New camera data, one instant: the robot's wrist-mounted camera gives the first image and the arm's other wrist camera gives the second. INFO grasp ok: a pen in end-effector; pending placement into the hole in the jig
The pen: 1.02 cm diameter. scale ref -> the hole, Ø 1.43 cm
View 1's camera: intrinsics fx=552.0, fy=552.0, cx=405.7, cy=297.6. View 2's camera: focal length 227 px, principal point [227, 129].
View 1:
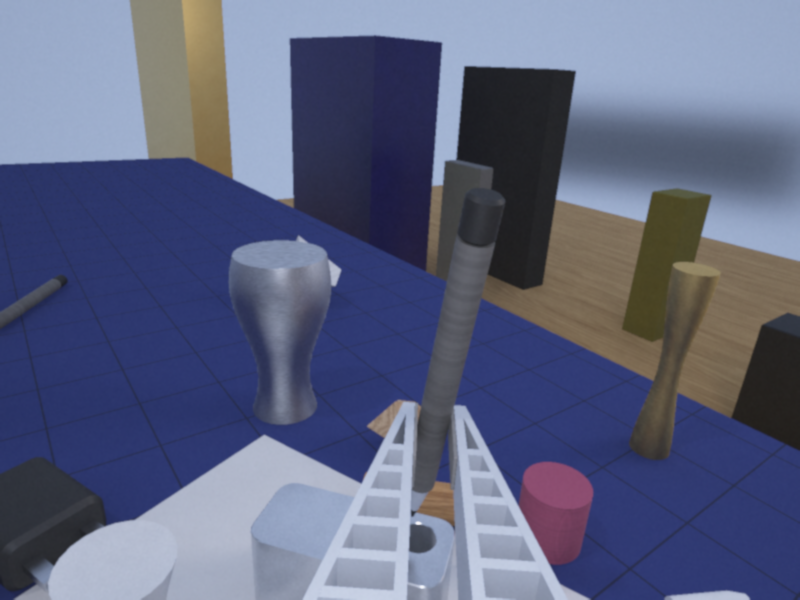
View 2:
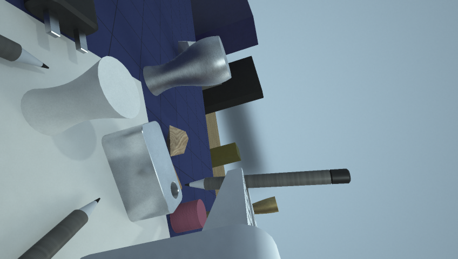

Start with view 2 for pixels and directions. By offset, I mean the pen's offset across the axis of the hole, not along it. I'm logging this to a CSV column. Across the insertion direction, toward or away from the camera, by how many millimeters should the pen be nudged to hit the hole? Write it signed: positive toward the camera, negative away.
-1.4
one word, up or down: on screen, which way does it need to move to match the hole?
down
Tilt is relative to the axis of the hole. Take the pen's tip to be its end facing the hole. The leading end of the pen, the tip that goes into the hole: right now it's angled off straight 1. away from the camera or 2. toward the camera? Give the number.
1
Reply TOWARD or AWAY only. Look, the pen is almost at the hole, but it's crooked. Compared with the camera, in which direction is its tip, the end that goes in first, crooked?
AWAY
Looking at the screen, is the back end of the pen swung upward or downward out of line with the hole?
downward
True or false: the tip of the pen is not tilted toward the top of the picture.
False
